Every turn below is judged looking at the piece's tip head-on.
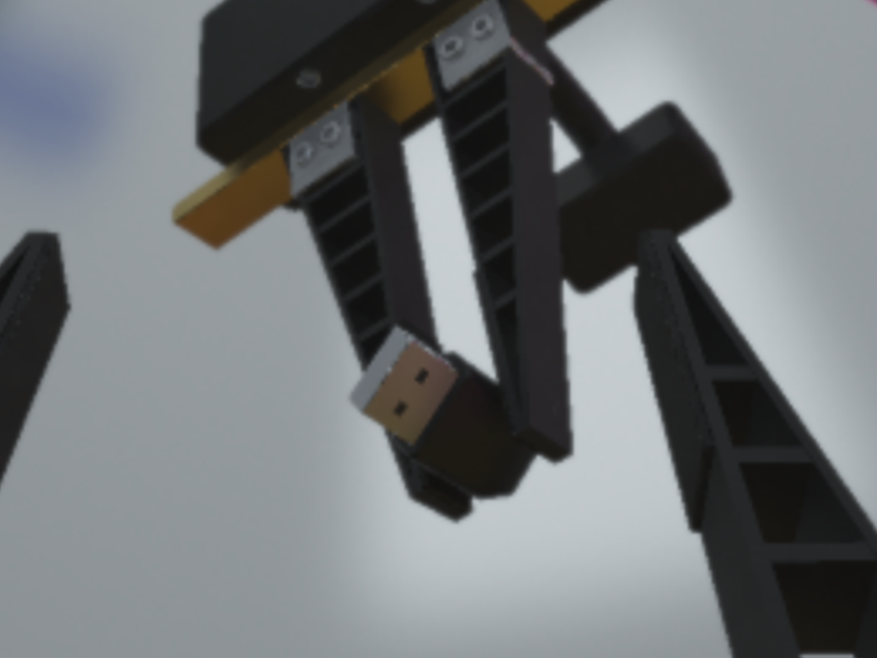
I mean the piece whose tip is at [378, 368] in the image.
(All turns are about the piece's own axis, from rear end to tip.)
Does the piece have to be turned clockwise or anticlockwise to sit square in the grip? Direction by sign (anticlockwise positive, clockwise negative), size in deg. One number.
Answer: -32
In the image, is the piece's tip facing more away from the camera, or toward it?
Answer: toward
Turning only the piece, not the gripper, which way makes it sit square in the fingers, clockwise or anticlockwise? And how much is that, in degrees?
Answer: clockwise, 32 degrees
